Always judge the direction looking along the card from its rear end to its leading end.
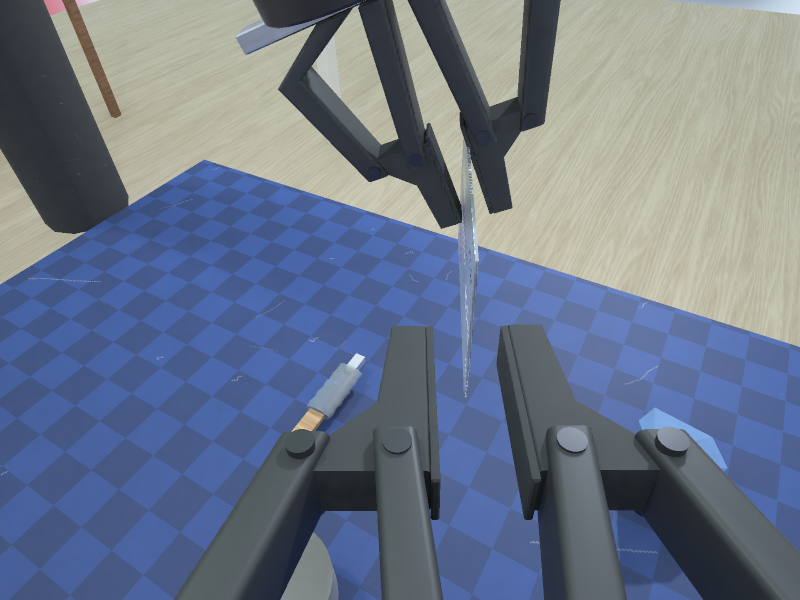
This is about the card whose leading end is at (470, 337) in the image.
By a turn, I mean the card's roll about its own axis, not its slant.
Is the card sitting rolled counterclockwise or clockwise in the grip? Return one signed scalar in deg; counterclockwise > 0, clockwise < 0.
20
